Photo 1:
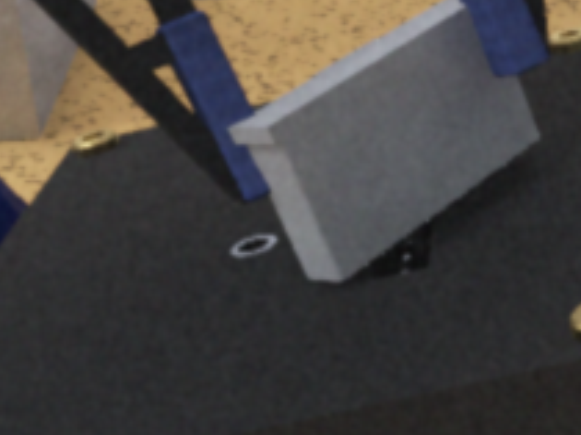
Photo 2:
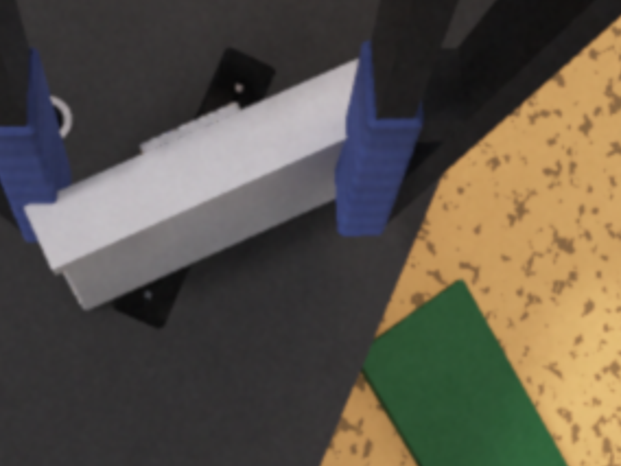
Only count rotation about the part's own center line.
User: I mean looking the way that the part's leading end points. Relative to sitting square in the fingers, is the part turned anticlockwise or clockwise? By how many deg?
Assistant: 23.6 degrees anticlockwise
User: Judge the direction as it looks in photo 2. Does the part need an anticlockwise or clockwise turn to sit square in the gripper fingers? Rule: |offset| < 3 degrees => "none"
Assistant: clockwise
